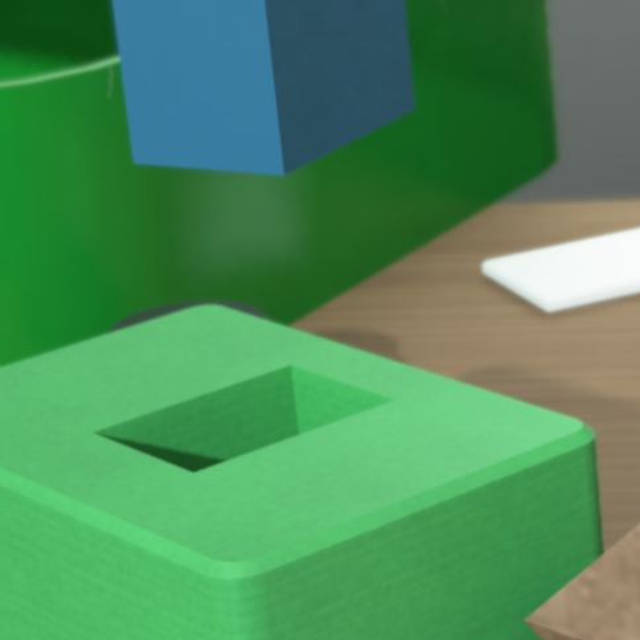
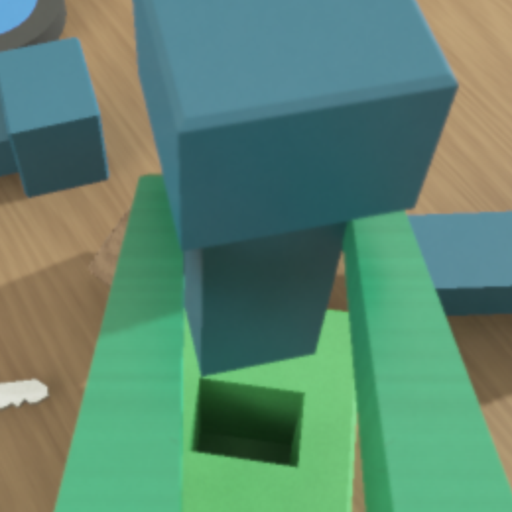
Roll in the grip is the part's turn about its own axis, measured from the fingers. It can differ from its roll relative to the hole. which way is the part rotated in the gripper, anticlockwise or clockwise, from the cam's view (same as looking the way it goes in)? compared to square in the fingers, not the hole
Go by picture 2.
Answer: anticlockwise

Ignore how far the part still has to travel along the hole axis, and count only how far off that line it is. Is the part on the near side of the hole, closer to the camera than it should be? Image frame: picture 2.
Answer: No

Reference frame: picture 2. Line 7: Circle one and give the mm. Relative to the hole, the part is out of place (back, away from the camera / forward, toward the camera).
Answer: Back, away from the camera, 8 mm

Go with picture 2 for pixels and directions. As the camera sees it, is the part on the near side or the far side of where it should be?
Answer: the far side

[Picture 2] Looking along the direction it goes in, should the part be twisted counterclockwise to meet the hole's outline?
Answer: No.

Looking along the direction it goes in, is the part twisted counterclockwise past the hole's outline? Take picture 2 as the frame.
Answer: Yes.

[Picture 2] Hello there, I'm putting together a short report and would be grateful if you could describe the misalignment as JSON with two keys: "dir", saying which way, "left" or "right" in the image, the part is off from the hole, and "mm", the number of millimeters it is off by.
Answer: {"dir": "left", "mm": 2}

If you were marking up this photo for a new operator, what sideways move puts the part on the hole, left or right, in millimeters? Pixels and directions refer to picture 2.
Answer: Right, 2 mm

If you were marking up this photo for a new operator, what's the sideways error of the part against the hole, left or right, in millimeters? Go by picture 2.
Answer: Left, 2 mm
